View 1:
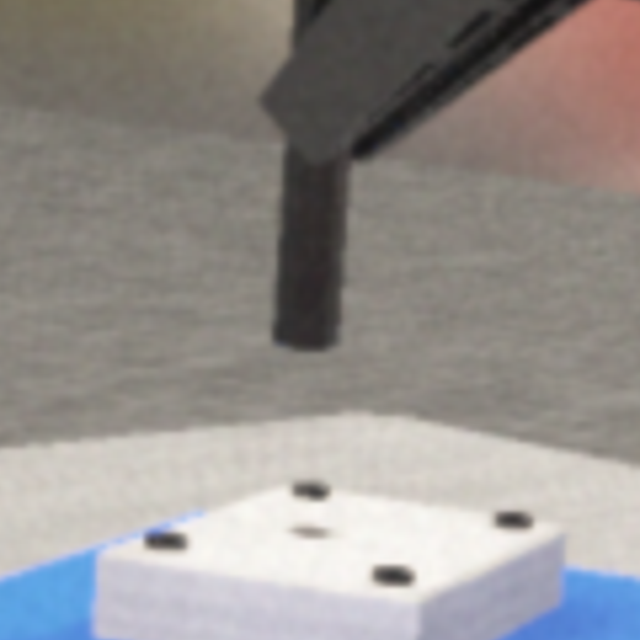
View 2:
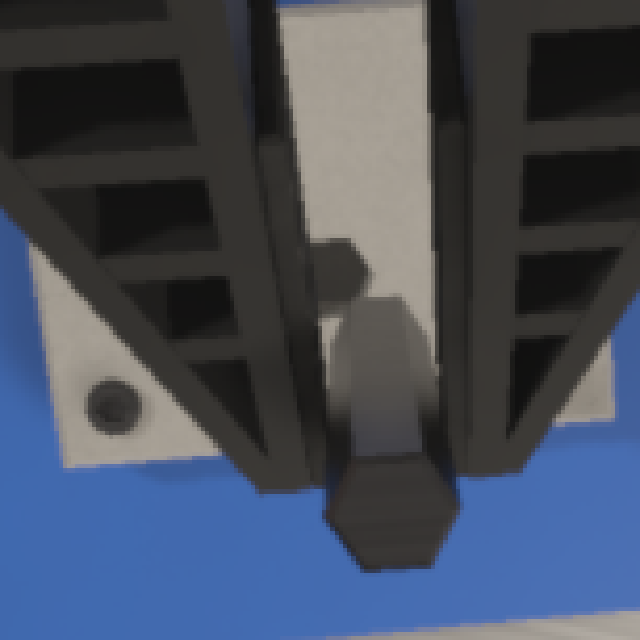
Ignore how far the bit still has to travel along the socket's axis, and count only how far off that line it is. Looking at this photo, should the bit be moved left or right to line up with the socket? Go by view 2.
It should be moved left.
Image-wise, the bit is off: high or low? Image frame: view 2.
Low
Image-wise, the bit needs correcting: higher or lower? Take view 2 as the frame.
Higher
